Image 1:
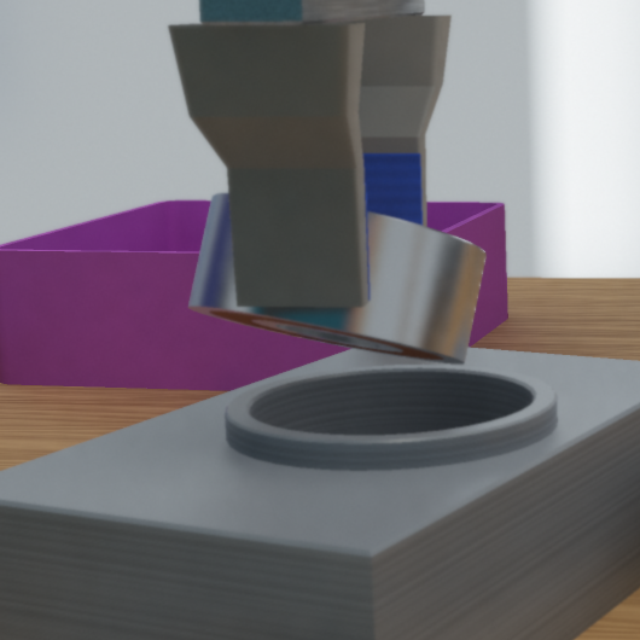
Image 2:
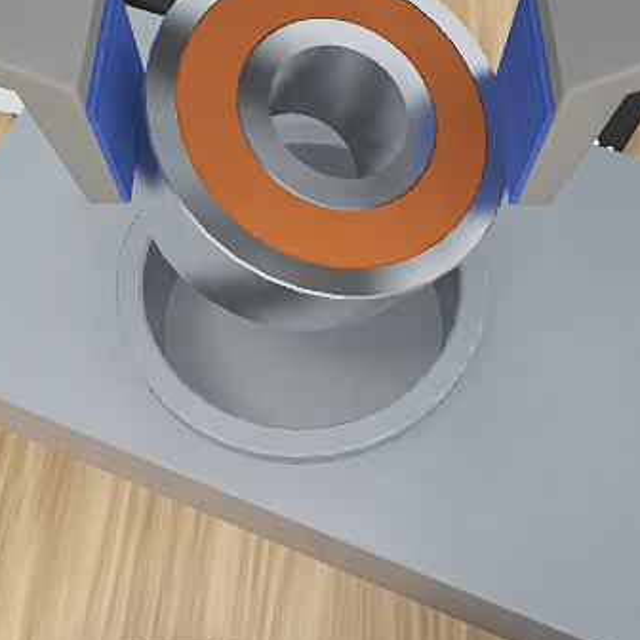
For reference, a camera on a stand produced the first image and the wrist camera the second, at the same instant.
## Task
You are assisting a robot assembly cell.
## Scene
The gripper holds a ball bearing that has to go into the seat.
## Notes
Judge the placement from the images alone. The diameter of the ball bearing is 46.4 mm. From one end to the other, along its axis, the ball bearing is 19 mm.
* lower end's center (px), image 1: (327, 336)
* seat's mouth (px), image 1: (392, 398)
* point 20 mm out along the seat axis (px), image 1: (387, 281)
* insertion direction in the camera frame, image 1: [0.02, 0.98, 0.19]
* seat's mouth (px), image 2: (301, 269)
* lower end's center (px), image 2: (298, 170)
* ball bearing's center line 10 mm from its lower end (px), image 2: (319, 141)
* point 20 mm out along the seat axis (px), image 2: (298, 197)
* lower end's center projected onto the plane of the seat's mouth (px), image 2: (299, 210)
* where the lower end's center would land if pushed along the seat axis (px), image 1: (331, 399)
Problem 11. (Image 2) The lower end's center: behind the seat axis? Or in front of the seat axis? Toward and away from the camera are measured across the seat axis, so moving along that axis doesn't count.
behind
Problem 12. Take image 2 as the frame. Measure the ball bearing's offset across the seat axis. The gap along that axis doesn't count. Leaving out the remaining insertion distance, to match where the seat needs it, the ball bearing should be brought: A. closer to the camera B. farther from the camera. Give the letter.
A
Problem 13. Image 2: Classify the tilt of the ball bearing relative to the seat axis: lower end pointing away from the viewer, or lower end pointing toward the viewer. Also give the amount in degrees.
12° away
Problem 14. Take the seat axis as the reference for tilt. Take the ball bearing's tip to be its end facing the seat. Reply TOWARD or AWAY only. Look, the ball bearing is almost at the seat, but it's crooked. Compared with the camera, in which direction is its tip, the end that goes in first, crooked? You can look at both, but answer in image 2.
AWAY
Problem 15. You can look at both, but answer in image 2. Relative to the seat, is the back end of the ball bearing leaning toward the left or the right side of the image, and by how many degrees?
Toward the right side, 16 degrees
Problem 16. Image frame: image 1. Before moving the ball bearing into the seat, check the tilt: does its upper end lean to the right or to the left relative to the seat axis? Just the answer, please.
right
